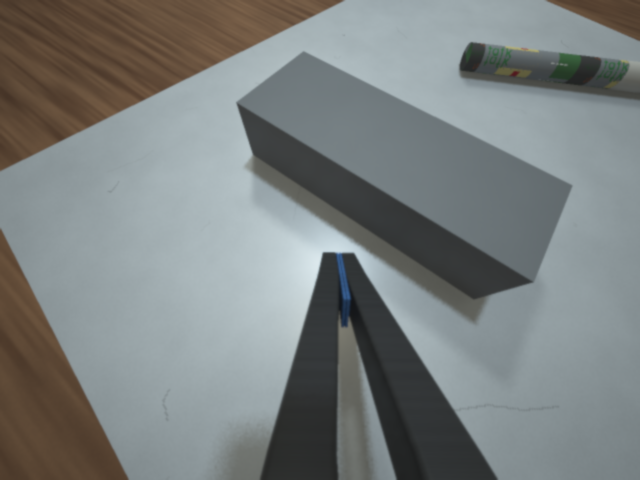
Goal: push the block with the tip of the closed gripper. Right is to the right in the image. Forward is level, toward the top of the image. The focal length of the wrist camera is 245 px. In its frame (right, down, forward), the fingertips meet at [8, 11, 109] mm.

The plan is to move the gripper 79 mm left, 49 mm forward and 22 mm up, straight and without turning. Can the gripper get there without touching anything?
Yes

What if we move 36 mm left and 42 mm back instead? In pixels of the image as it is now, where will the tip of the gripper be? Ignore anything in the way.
[244, 371]

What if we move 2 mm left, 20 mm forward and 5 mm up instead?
[332, 219]
